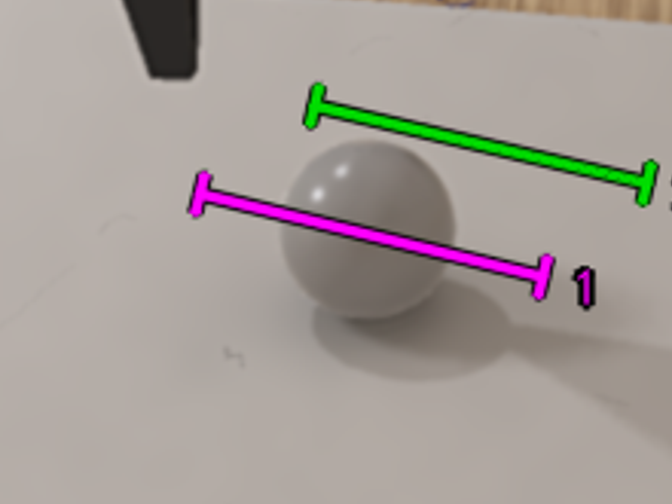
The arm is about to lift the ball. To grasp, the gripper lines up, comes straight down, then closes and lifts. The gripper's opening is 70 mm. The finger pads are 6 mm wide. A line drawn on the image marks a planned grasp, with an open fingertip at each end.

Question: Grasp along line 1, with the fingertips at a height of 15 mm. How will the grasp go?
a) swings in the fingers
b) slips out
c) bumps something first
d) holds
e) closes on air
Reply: d
